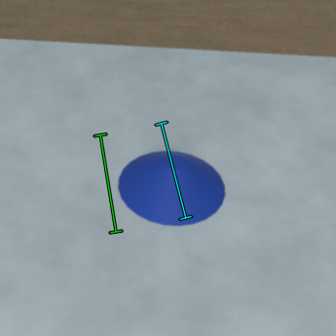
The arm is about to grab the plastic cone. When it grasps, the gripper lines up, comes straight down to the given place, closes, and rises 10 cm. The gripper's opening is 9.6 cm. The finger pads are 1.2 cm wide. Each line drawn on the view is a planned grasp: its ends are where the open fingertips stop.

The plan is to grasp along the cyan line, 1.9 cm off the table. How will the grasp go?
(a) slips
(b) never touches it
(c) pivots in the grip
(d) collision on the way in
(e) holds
a
